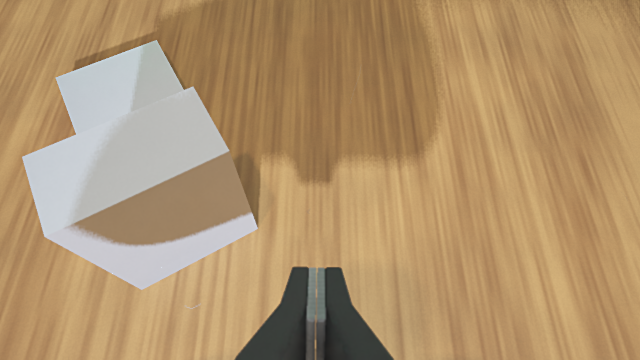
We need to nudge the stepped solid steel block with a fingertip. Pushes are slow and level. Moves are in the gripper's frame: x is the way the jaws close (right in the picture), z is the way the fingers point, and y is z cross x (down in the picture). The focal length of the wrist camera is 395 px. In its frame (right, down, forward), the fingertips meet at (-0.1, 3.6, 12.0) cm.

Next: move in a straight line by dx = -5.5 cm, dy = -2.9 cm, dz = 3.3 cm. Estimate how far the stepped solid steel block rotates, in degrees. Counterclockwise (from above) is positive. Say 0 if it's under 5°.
0
